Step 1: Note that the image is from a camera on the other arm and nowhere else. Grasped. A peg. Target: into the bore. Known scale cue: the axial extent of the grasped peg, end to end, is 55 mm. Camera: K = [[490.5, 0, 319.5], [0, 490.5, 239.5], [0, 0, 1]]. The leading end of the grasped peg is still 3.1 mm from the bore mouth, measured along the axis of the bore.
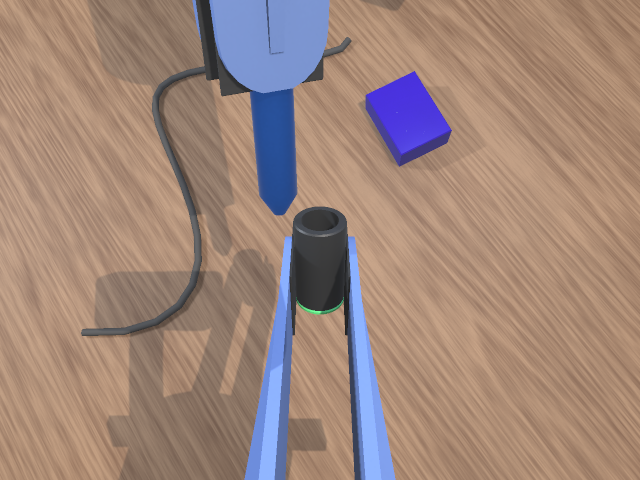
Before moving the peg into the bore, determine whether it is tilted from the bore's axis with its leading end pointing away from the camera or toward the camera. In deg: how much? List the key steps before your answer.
Leading end at (279, 212)
30 mm back along its center line: (272, 101)
If it were straight, that would be at (273, 102)
The difference has a component of 0.7 px away from the camera
At about 1.6 px/mm, that's 0.7 / 1.6 = 0.4 mm
Its tail end leans asin(0.4 / 30) = 1° that way, so its leading end points toward the camera
Answer: Toward, 1 degree
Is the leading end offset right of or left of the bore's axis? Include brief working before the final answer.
Leading end at (279, 212), bore at (320, 220)
Gap along the axis ≈ 3.1 mm
Pushed straight in, it lands at (280, 221)
Its miss has a component of 40.0 px left
Scale that way ≈ 3.71 px/mm
Offset = 40.0 / 3.71 = 10.8 mm
Answer: Left
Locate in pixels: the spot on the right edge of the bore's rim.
(338, 219)
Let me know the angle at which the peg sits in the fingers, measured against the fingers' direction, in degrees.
1 degree
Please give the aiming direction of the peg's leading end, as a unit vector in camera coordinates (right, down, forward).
[0.01, 0.81, 0.58]
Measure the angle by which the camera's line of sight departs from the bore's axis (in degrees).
56 degrees
